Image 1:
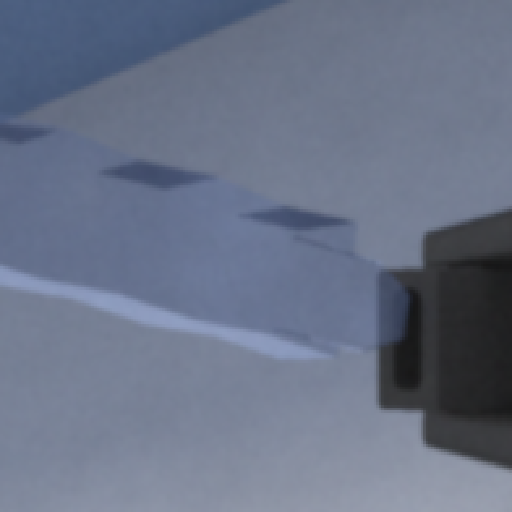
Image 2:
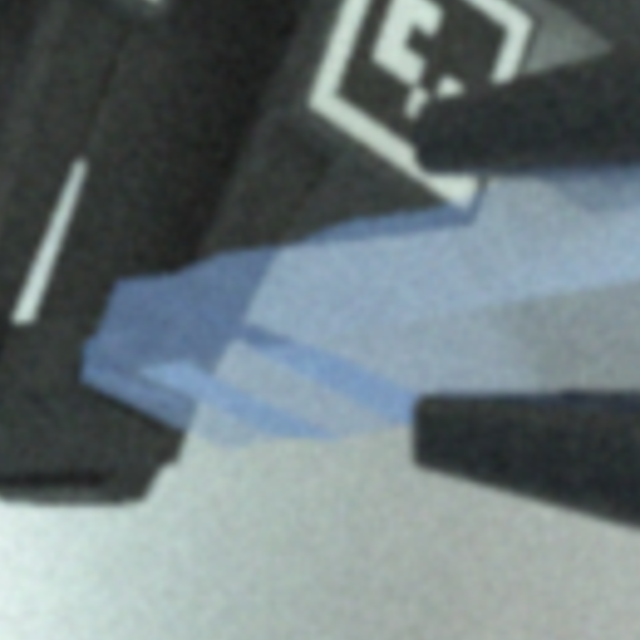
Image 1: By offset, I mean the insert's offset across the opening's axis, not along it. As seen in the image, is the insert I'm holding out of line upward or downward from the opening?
upward

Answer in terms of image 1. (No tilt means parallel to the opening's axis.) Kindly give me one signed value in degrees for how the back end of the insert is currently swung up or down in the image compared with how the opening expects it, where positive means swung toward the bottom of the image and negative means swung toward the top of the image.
-12°

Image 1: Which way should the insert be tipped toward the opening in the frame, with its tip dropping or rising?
rising

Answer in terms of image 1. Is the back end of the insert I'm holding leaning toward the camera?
No.
